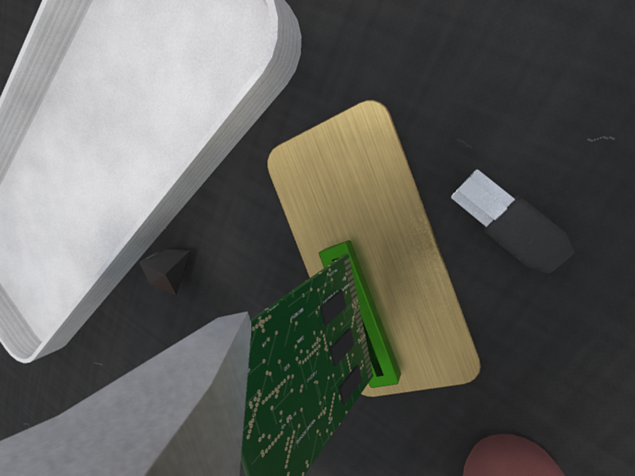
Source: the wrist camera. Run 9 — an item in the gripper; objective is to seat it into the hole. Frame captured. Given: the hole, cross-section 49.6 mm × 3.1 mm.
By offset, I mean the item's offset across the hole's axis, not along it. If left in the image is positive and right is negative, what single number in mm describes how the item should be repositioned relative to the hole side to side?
+3.2 mm

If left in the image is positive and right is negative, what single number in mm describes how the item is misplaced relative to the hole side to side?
-3.2 mm

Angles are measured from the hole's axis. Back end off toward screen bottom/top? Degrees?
Toward screen bottom, 8.2°

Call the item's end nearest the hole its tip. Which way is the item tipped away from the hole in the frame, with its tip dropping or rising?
rising

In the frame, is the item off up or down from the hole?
up

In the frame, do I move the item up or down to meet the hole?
down

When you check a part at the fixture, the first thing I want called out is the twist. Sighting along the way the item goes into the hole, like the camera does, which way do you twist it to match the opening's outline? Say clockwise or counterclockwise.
counterclockwise

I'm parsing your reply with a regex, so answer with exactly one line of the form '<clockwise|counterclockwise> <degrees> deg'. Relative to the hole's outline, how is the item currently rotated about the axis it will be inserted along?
clockwise 12.5 deg

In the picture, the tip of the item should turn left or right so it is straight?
left

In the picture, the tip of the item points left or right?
right

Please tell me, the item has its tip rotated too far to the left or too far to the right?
Too far to the right.
